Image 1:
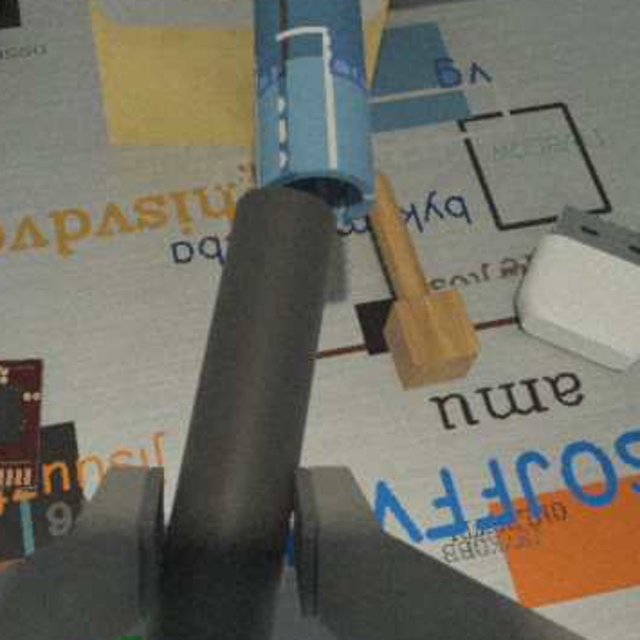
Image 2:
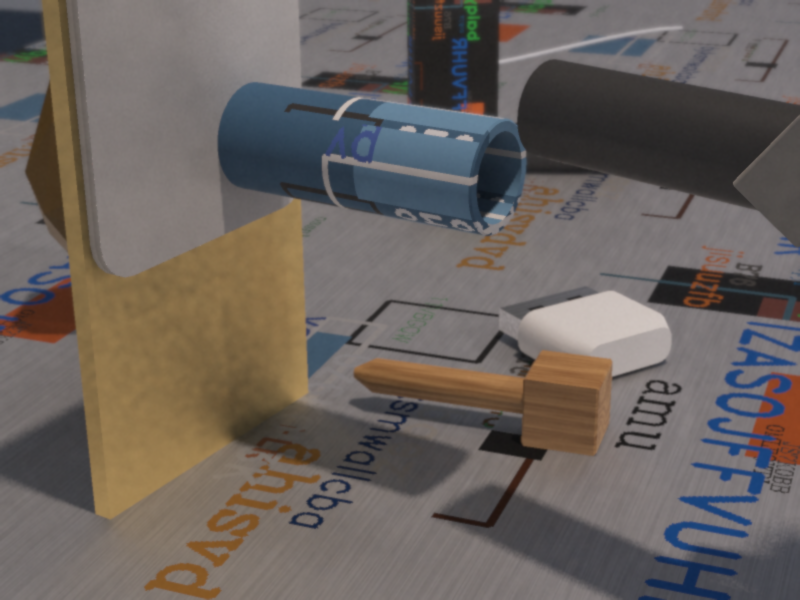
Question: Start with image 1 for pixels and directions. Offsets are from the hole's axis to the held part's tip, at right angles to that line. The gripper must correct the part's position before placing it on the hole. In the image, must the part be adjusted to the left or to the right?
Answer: To the right

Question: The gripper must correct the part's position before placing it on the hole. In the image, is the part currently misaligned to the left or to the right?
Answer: To the left

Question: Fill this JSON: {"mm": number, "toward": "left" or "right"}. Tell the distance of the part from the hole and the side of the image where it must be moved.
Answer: {"mm": 5.3, "toward": "right"}

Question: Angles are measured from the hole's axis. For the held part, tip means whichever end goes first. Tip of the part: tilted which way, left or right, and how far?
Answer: 10.4° to the right

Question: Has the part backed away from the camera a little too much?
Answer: No

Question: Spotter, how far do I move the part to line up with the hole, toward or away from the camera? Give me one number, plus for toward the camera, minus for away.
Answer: -17.0 mm

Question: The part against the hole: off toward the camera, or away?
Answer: toward the camera
